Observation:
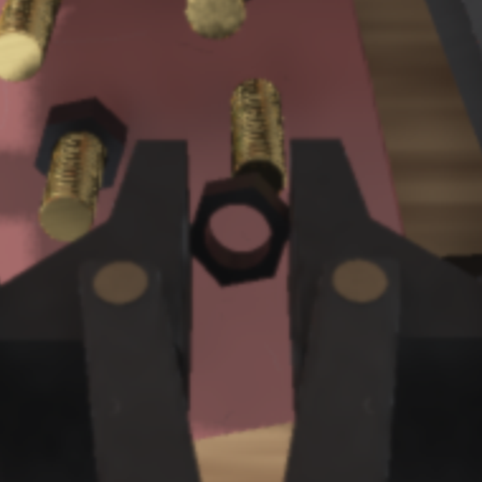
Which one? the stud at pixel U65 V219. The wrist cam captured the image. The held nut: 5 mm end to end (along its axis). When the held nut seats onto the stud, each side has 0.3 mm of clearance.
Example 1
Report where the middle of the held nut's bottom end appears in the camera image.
(241, 220)

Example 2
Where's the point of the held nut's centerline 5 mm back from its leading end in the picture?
(237, 236)

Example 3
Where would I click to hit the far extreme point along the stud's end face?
(64, 242)

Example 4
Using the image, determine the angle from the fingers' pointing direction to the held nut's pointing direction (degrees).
27

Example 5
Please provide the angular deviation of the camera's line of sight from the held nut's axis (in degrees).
19

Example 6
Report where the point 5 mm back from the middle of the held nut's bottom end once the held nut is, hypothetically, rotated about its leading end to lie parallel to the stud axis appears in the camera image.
(241, 248)

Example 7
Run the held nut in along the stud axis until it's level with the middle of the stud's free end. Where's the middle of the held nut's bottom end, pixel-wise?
(241, 206)

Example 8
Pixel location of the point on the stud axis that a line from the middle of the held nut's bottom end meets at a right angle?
(62, 234)

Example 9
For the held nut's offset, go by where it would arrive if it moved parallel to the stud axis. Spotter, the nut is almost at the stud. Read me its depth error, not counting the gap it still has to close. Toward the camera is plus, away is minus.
+3.7 mm

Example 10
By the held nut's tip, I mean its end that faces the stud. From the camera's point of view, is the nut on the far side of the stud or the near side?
The near side

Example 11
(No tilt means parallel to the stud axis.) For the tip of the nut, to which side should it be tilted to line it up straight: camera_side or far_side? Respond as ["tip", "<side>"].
["tip", "camera_side"]

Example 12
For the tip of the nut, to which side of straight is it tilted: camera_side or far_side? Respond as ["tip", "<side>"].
["tip", "far_side"]

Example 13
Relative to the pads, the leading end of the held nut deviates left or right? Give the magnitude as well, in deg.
4° right

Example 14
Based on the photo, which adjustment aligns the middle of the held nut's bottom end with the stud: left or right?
Left

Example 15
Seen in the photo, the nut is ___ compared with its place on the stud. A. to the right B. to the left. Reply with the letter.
A
